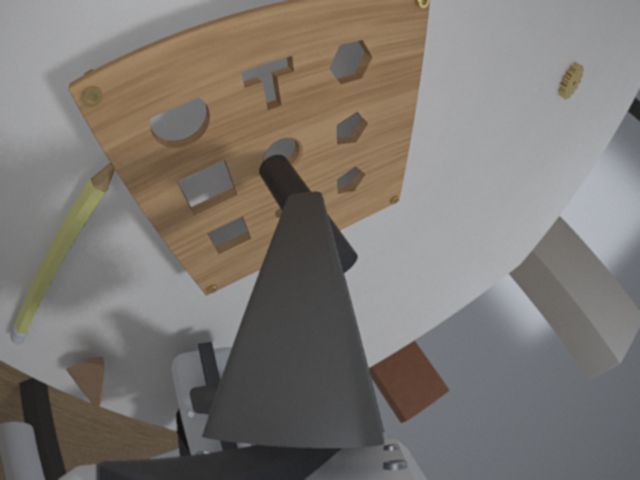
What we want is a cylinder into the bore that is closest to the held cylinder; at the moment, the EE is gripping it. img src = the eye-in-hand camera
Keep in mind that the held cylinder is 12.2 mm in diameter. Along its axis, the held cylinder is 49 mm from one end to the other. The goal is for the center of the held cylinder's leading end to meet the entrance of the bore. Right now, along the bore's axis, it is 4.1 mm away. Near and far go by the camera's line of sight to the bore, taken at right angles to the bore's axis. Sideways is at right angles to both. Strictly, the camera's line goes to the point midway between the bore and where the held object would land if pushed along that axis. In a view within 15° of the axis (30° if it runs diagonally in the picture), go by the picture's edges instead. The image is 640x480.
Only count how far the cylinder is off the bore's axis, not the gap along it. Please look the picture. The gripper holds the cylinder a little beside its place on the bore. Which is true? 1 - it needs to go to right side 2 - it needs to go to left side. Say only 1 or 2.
1
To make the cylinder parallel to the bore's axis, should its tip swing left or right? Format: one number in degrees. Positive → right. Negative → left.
0
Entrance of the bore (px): [283, 156]
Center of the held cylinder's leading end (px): [273, 167]
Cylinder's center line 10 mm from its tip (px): [284, 183]
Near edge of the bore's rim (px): [274, 144]
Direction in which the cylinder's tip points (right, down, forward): [-0.47, -0.71, 0.53]
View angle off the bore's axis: 44°
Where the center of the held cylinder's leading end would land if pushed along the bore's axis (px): [269, 161]
